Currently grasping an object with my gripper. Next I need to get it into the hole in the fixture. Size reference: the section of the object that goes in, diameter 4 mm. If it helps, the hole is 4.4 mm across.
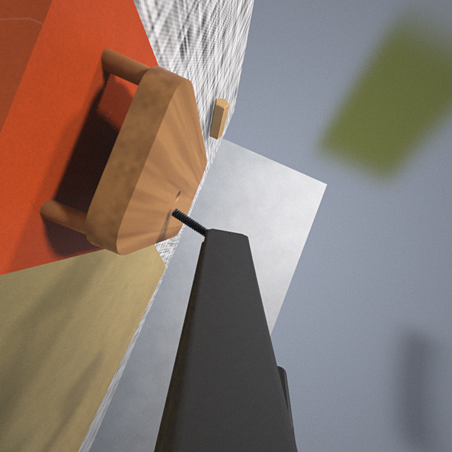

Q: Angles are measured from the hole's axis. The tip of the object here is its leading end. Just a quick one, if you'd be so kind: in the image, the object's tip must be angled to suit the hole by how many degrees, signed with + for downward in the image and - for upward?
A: +11°
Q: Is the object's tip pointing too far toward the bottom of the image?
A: No
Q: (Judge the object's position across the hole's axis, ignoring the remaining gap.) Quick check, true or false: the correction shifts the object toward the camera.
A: False
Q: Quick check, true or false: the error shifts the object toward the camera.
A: True
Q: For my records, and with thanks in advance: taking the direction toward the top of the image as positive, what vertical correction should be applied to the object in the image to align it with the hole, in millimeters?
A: +6.8 mm
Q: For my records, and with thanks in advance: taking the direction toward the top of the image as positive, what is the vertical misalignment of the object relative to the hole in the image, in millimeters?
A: -6.8 mm
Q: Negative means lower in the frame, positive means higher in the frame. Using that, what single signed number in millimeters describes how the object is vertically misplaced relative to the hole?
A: -6.8 mm
